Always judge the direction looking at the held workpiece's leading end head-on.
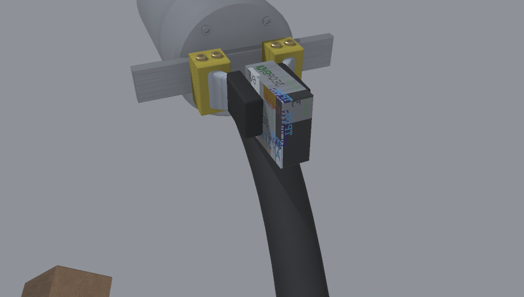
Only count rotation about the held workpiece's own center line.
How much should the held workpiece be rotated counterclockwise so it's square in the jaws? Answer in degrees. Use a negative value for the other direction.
0
